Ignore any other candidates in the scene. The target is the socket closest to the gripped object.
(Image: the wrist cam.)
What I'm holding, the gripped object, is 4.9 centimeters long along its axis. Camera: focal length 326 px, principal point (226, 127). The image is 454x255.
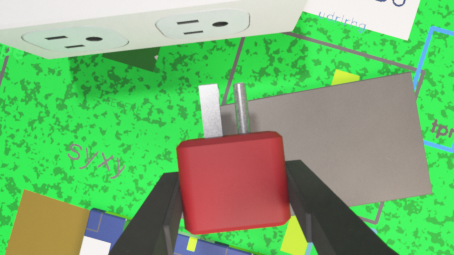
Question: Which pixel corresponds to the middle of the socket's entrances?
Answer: (204, 26)
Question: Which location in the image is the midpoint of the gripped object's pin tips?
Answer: (222, 85)
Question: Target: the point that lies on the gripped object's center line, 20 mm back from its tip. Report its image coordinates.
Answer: (228, 139)
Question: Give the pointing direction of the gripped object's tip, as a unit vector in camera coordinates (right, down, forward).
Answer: [-0.11, -0.99, 0.00]
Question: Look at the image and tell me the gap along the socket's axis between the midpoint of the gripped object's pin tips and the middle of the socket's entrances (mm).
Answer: 22.6
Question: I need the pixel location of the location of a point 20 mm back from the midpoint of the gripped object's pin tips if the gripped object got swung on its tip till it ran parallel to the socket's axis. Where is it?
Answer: (228, 139)
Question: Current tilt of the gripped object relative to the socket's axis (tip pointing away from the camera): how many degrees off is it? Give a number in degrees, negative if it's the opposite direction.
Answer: 0
